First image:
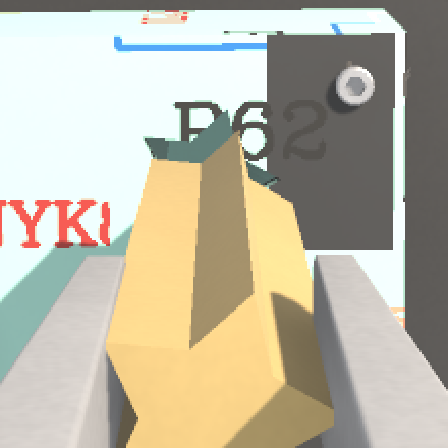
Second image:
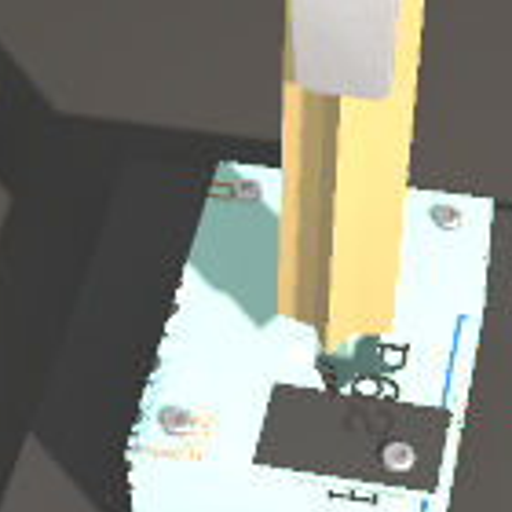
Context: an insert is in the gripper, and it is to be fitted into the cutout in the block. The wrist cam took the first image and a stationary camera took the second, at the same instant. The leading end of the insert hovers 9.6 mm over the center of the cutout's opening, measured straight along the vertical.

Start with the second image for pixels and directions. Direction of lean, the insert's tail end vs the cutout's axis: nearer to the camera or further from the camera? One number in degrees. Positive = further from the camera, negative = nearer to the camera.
-0.5
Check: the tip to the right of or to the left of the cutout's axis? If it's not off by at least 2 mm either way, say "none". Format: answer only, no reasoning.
none
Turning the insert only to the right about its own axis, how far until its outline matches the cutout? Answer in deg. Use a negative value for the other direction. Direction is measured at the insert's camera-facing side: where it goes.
0.3
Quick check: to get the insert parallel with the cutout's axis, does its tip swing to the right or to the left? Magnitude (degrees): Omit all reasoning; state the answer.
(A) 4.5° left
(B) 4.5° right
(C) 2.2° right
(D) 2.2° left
C
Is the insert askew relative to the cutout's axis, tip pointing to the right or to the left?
Left
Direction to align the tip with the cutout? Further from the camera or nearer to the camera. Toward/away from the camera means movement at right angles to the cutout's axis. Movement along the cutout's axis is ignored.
Further
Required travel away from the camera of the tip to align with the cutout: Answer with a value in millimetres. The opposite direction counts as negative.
1
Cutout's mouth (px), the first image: [204, 180]
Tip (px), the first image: [214, 203]
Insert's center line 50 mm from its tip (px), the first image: [213, 339]
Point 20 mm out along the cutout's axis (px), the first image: [202, 225]
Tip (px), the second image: [338, 310]
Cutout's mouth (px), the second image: [342, 351]
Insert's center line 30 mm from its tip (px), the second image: [348, 144]
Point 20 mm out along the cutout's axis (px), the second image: [342, 249]
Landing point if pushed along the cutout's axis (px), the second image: [338, 357]
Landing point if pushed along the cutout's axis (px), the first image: [214, 183]
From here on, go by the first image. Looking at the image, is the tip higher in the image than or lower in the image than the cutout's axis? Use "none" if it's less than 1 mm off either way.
none
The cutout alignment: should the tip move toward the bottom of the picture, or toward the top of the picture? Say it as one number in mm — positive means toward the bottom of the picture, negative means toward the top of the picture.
0
